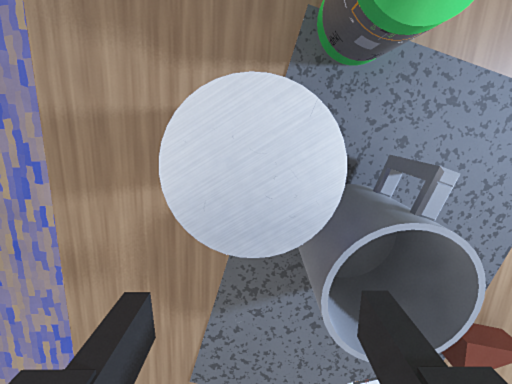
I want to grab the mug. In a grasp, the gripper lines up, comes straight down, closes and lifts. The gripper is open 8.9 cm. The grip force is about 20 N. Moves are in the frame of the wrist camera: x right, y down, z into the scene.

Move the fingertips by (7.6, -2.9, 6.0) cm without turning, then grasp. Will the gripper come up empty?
No
